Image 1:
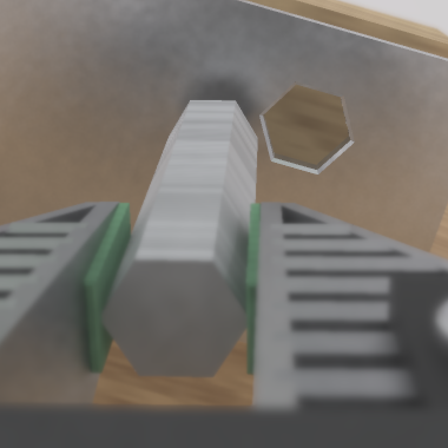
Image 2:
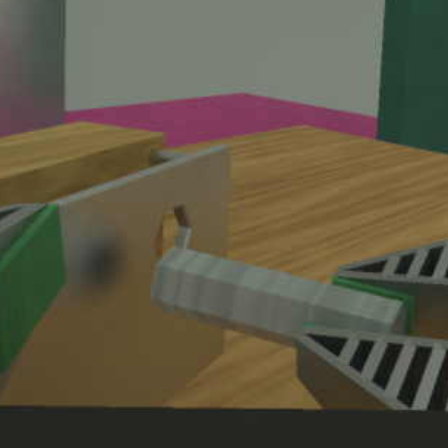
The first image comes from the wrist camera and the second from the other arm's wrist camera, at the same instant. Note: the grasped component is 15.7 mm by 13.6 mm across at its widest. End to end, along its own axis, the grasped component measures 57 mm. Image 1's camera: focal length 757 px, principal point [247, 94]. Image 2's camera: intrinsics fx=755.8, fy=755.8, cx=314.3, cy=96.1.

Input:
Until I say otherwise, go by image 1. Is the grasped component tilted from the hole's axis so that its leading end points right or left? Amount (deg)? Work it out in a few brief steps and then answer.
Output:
Leading end at [213, 137]
50 mm back along its center line: [182, 283]
If it were straight, that would be at [174, 262]
The difference has a component of 8.8 px right
At about 8.94 px/mm, that's 8.8 / 8.94 = 1.0 mm
Its back end leans asin(1.0 / 50) = 1° that way, so its leading end points left
=> Left, 1°

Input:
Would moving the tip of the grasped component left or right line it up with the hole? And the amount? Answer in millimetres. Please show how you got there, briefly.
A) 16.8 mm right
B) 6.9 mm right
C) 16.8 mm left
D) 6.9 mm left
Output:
Leading end at [213, 137], hole at [306, 128]
Gap along the axis ≈ 9.3 mm
Pushed straight in, it lands at [217, 123]
Its miss has a component of 89.7 px left
Scale that way ≈ 5.34 px/mm
Offset = 89.7 / 5.34 = 16.8 mm
=> A

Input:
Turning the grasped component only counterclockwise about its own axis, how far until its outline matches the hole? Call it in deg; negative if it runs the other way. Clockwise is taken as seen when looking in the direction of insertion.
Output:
-15

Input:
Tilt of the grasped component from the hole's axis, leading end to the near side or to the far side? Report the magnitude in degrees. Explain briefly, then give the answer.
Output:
Leading end at [213, 137]
50 mm back along its center line: [182, 283]
If it were straight, that would be at [174, 262]
The difference has a component of 20.6 px to the far side
At about 8.24 px/mm, that's 20.6 / 8.24 = 2.5 mm
Its back end leans asin(2.5 / 50) = 3° that way, so its leading end points to the near side
=> Near side, 3°
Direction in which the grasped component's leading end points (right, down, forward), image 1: [0.03, -0.27, 0.96]
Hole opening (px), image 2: [173, 237]
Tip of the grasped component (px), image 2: [167, 278]
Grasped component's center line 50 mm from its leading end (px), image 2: [364, 330]
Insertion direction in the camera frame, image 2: [-0.92, -0.10, 0.38]
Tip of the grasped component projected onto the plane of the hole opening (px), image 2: [135, 271]

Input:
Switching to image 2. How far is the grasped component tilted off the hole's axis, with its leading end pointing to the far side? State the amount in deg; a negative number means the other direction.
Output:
-3

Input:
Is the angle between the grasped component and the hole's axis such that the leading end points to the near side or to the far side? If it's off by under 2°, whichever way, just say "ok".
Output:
Near side

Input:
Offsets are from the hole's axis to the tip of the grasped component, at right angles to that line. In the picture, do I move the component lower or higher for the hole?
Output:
Move it higher in the picture.

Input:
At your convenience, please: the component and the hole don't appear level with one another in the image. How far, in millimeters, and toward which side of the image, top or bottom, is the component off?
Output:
Toward the bottom, 10.1 mm
